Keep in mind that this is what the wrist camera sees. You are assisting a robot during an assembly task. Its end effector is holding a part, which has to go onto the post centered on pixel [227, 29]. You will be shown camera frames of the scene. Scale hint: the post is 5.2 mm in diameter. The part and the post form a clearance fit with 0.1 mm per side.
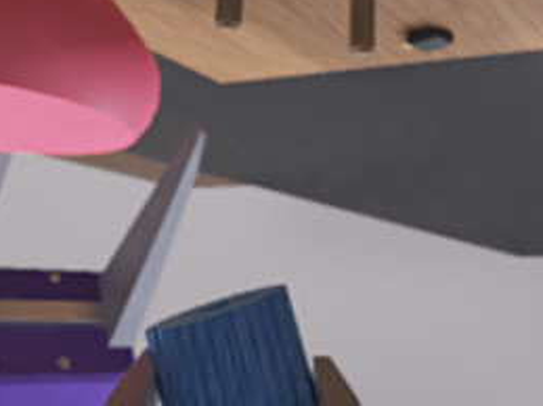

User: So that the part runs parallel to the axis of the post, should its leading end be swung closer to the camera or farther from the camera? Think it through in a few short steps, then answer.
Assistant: If it were straight, the part would be seen about 89° from end-on
It's seen about 95° from end-on
Its back end leans 95 - 89 = 6° farther from the camera, so its leading end points closer to the camera
Answer: farther
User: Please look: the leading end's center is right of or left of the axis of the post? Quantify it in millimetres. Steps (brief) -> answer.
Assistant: Leading end at [216, 307], post at [227, 29]
Gap along the axis ≈ 45.6 mm
Pushed straight on, it lands at [236, 49]
Its miss has a component of 11.1 px right
Scale that way ≈ 5.25 px/mm
Offset = 11.1 / 5.25 = 2.1 mm
Answer: right, 2.1 mm
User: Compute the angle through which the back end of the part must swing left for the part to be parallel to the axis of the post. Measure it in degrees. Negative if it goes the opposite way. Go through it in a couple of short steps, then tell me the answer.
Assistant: Leading end at [216, 307]
10 mm back along its center line: [232, 371]
If it were straight, that would be at [210, 374]
The difference has a component of 21.4 px right
At about 6.05 px/mm, that's 21.4 / 6.05 = 3.5 mm
Its back end leans asin(3.5 / 10) = 20° that way, so its leading end points left
Answer: 20
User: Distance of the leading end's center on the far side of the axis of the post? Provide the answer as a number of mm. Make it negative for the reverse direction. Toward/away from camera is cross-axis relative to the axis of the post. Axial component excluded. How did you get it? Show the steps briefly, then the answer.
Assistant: Leading end at [216, 307], post at [227, 29]
Gap along the axis ≈ 45.6 mm
Pushed straight on, it lands at [236, 49]
Its miss has a component of 18.4 px farther from the camera
Scale that way ≈ 1.66 px/mm
Offset = 18.4 / 1.66 = 11.1 mm
Answer: 11.1
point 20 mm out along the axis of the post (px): [217, 140]
